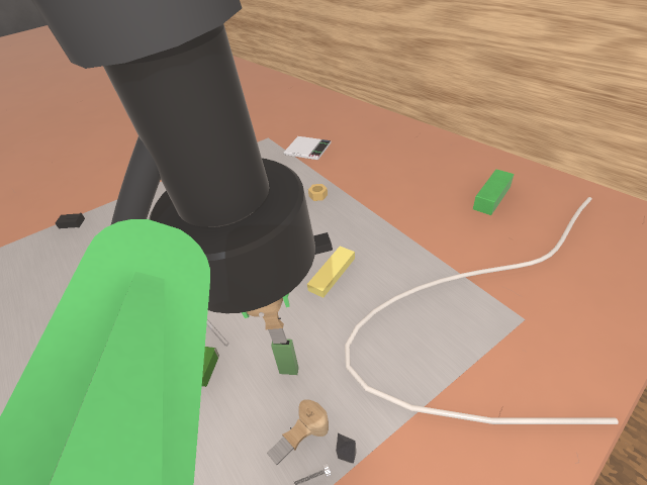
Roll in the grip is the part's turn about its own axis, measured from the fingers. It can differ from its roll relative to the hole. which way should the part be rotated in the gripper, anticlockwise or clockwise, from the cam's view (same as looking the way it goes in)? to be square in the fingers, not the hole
anticlockwise

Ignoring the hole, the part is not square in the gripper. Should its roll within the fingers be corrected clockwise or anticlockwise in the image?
Anticlockwise

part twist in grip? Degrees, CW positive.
+18°

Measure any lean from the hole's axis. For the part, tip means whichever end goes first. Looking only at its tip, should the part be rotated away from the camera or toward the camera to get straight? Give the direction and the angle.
Away from the camera, 16°

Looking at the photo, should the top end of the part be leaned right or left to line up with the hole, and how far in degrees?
Right, 4°

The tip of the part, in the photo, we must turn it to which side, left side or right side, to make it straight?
left

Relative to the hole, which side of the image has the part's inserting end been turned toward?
Right

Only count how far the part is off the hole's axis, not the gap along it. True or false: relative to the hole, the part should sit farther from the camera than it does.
True

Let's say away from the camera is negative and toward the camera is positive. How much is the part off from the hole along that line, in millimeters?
+2.0 mm

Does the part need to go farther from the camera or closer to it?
Farther from the camera, by 2.0 mm.
